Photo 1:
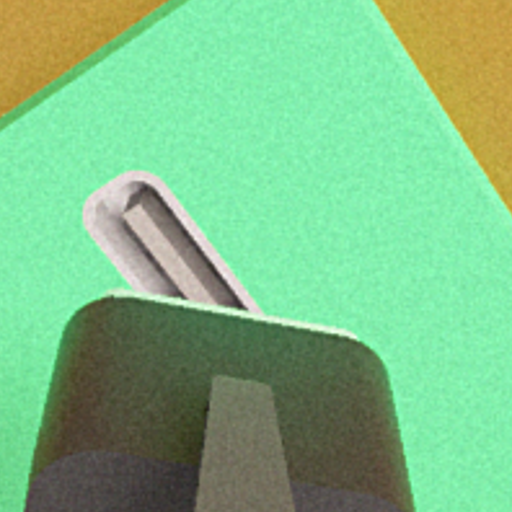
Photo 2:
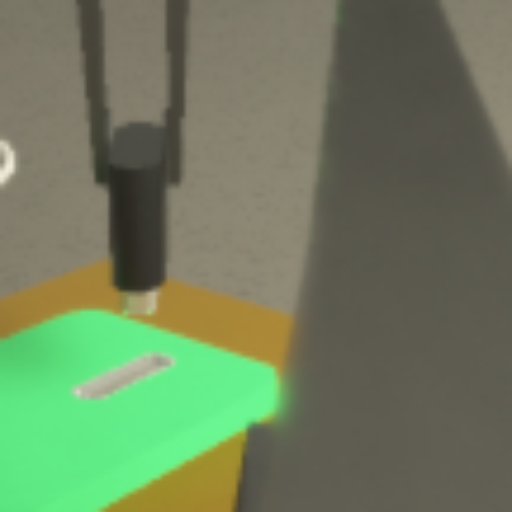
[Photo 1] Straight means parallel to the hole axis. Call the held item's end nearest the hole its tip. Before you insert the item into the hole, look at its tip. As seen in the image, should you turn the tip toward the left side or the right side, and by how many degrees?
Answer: The right side, 4 degrees
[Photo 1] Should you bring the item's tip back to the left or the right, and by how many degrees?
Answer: The right, 4°
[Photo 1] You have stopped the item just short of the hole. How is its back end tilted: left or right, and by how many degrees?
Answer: Right, 4°
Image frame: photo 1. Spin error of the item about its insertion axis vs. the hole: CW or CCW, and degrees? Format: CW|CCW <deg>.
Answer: CCW 44
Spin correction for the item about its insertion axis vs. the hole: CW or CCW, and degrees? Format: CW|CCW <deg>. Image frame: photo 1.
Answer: CW 44
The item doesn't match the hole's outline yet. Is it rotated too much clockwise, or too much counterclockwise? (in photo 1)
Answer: It's rotated too much counterclockwise.
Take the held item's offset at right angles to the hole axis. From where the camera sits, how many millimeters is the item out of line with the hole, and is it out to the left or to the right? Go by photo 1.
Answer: 5.2 mm, to the right
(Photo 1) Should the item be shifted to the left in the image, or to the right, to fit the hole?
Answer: It should be shifted to the left.
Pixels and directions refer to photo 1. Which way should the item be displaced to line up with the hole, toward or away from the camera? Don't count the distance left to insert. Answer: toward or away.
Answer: away
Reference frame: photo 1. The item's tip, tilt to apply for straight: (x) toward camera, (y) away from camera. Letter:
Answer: x
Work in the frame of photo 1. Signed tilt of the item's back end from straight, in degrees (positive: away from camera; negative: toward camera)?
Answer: -4°
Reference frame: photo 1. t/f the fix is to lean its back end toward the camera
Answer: false
